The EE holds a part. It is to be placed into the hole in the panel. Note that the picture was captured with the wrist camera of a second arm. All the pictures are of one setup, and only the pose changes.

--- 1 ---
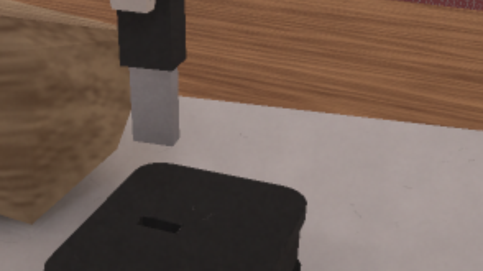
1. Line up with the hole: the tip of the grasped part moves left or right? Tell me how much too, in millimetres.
right, 1 mm
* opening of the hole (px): (159, 223)
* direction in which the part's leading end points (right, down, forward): [0.06, 0.93, 0.37]
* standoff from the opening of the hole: 23 mm

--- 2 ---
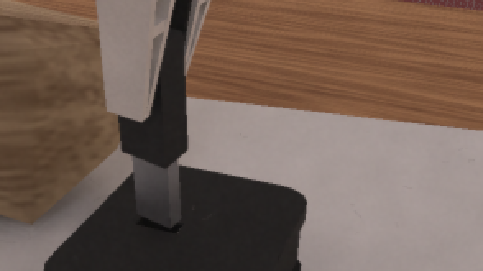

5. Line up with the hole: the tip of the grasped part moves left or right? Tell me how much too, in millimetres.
0 mm
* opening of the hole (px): (159, 223)
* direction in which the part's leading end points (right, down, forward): [0.09, 0.86, 0.51]
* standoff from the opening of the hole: 3 mm

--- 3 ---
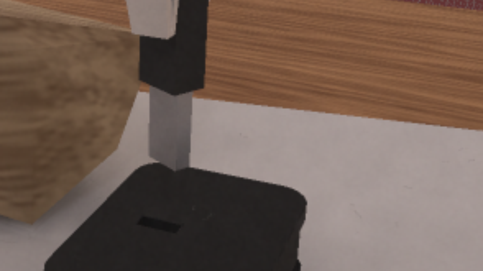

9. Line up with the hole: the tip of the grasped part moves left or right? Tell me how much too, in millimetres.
left, 2 mm
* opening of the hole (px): (159, 223)
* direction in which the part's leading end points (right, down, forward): [0.00, 0.93, 0.36]
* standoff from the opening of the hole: 18 mm

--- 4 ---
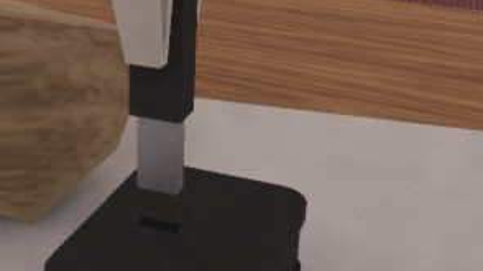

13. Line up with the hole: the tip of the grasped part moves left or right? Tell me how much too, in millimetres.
0 mm
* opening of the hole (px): (159, 223)
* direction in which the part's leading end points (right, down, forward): [0.01, 0.93, 0.37]
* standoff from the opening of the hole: 10 mm

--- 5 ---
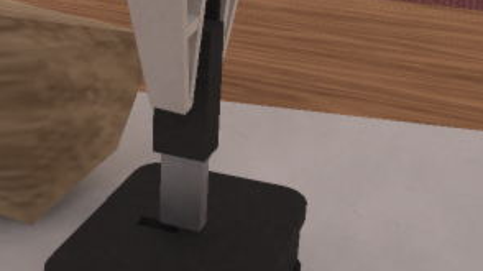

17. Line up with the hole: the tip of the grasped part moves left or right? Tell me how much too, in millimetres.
left, 6 mm
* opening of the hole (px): (159, 223)
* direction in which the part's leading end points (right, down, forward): [0.00, 0.93, 0.37]
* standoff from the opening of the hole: 2 mm

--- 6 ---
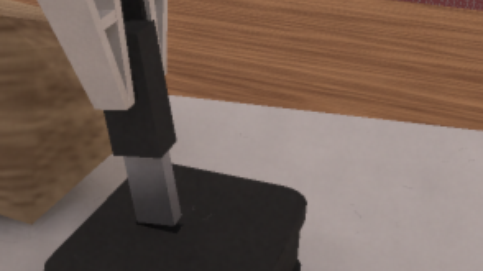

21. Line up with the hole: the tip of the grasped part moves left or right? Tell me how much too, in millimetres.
0 mm
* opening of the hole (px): (159, 223)
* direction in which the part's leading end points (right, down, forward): [0.20, 0.91, 0.36]
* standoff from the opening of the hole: 1 mm

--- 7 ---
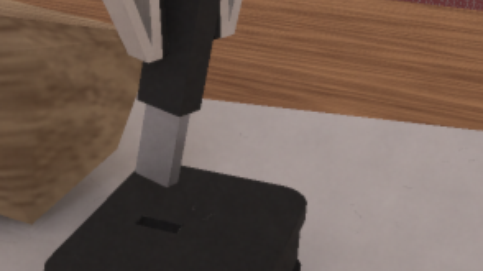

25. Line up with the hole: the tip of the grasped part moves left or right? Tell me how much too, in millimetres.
right, 1 mm
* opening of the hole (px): (159, 223)
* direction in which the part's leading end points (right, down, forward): [-0.13, 0.93, 0.34]
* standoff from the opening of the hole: 10 mm

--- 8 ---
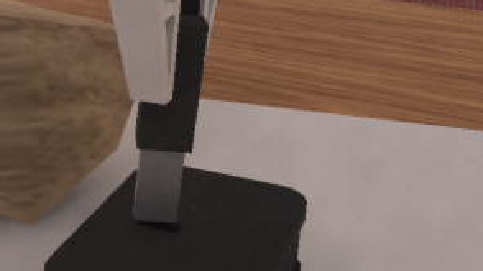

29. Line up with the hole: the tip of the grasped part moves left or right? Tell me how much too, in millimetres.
right, 1 mm
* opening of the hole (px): (159, 223)
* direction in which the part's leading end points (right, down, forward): [-0.08, 0.93, 0.35]
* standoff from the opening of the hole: 3 mm
